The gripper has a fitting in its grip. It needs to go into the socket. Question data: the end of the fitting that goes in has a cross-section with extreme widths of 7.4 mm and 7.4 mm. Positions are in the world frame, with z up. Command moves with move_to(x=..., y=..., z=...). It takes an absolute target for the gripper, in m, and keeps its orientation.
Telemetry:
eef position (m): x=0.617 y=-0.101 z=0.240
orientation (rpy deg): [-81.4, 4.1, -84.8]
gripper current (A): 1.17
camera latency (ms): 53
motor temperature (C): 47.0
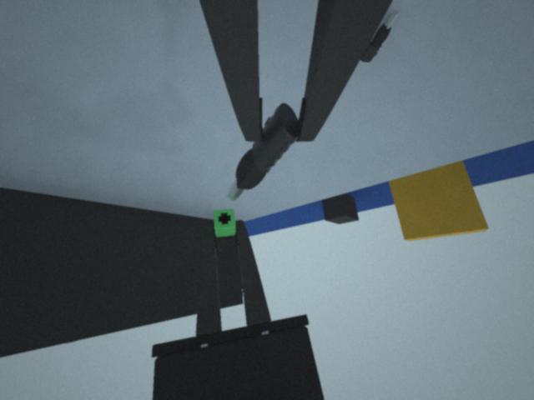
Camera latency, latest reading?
53 ms
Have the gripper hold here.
move_to(x=0.617, y=-0.101, z=0.240)
